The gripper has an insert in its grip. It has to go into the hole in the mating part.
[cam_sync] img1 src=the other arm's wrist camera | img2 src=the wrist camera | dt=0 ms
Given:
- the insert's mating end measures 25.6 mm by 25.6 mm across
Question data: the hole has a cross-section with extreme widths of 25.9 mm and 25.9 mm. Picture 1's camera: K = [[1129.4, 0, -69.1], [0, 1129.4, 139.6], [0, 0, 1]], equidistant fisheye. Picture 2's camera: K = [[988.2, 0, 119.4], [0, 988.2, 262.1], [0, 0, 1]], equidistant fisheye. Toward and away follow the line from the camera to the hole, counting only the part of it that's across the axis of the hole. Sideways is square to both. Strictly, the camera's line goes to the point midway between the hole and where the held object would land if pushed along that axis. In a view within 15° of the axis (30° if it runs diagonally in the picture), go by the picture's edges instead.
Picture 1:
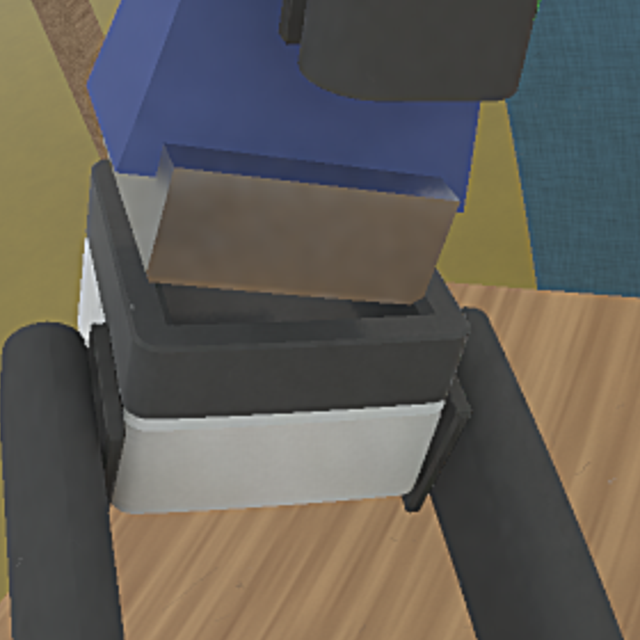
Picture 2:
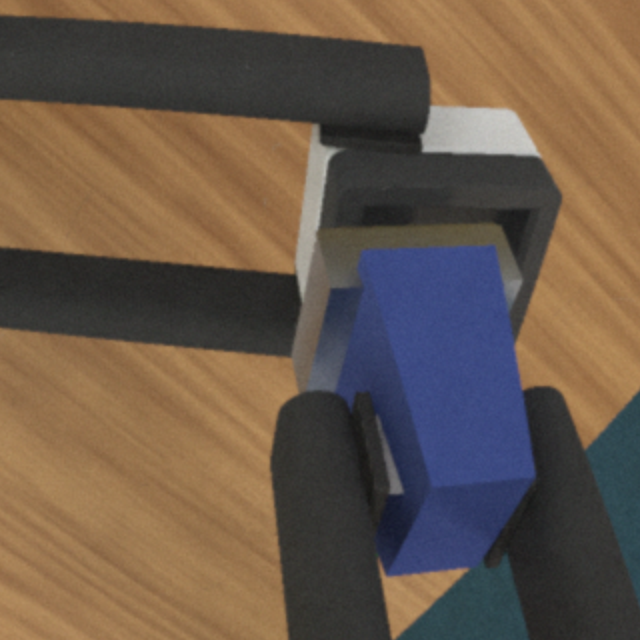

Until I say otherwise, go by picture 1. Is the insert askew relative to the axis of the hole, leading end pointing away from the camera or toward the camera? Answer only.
toward
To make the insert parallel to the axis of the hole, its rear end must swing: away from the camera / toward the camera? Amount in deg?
6 degrees toward
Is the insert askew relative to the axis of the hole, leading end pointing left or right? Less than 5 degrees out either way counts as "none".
left
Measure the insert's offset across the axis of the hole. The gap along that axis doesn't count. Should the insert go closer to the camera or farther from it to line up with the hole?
Farther
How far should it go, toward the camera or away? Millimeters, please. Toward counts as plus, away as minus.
-11 mm
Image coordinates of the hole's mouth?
(270, 238)
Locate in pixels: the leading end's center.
(249, 221)
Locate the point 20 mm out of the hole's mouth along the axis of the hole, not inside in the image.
(300, 67)
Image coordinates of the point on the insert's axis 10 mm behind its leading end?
(278, 125)
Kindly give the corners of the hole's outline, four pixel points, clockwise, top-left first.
(132, 176), (345, 174), (423, 308), (174, 318)
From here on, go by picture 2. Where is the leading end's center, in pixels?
(390, 287)
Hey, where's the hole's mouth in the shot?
(434, 280)
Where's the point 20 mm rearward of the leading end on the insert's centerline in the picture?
(423, 404)
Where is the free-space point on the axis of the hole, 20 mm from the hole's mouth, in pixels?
(466, 374)
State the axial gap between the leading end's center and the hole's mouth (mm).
9
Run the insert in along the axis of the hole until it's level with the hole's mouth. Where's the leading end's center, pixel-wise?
(378, 247)
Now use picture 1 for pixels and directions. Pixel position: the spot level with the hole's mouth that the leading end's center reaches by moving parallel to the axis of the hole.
(236, 297)
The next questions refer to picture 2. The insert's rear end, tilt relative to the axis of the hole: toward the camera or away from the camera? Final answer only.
away
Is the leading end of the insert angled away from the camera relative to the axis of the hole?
no
